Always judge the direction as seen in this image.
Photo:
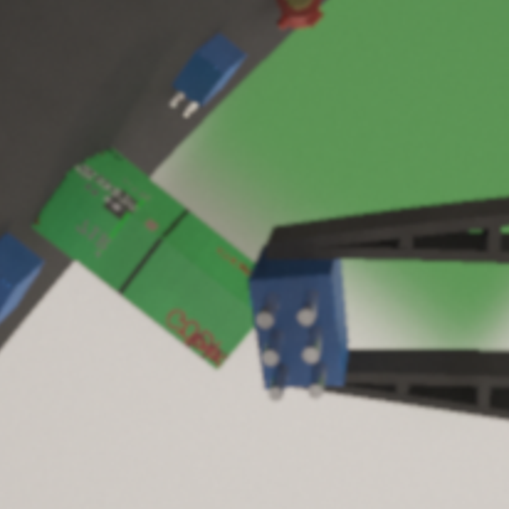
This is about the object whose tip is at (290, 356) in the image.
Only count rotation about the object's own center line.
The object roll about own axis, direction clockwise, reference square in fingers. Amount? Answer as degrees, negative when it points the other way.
-5

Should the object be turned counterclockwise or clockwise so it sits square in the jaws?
clockwise

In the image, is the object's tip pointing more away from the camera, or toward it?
toward
